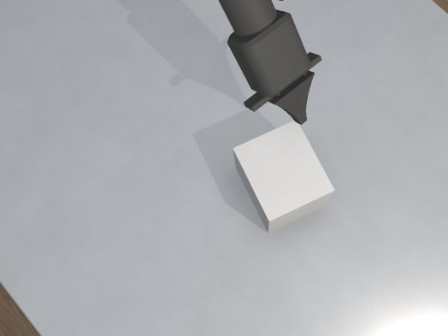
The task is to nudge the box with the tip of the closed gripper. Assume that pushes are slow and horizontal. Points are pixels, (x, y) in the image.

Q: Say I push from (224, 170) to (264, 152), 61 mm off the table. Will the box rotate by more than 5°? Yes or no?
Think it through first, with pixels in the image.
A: In the image, it goes mostly right.
The center of mass is at (281, 178). Projected to the push's height, it's at (282, 172).
The push's line passes above the center of mass.
Pushing right, above the center of mass, turns it clockwise.
Answer: Yes
